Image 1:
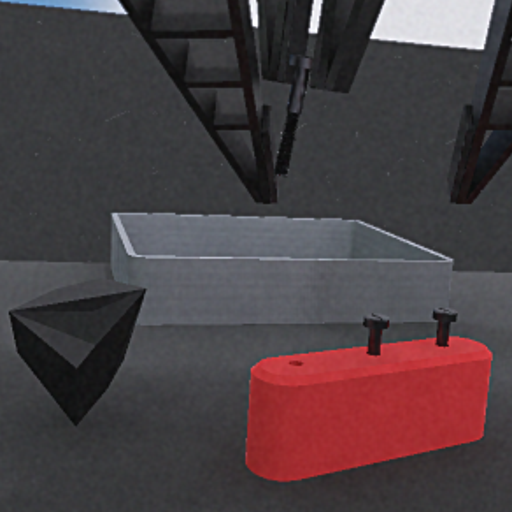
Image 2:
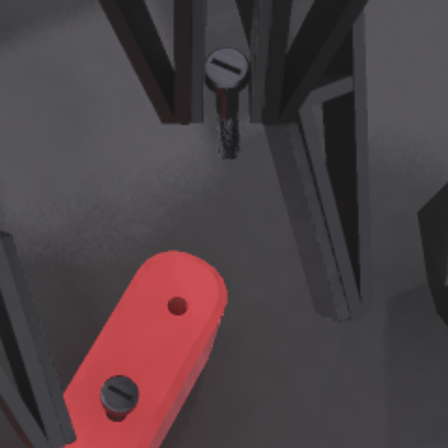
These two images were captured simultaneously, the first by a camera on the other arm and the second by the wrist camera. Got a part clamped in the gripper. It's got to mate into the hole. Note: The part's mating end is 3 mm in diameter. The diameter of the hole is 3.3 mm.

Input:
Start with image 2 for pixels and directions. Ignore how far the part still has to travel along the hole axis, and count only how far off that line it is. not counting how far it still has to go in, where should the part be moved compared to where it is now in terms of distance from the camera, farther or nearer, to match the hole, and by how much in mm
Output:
nearer, 6.7 mm
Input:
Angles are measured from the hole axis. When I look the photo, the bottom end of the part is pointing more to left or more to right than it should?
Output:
right
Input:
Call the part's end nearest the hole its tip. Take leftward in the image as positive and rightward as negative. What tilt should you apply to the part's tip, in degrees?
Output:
7.3°
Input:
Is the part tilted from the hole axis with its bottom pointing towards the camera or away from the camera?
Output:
away
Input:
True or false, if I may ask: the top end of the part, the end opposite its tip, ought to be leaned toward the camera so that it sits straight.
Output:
False
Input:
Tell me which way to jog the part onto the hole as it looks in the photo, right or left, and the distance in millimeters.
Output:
Left, 1.6 millimeters
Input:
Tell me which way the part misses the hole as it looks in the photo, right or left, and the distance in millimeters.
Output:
Right, 1.6 millimeters
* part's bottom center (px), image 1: [280, 175]
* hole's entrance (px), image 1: [296, 363]
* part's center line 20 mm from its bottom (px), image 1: [302, 72]
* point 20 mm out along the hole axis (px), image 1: [302, 269]
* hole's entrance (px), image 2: [177, 305]
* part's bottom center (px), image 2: [228, 151]
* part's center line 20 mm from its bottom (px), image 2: [226, 78]
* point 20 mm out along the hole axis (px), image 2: [191, 251]
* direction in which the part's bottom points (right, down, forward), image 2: [0.07, 0.41, 0.91]
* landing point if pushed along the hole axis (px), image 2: [196, 271]
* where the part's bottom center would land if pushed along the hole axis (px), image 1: [267, 367]
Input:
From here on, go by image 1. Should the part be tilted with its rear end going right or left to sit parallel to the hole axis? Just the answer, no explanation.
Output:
left
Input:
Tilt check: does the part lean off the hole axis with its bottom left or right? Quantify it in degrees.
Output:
left, 8.5°
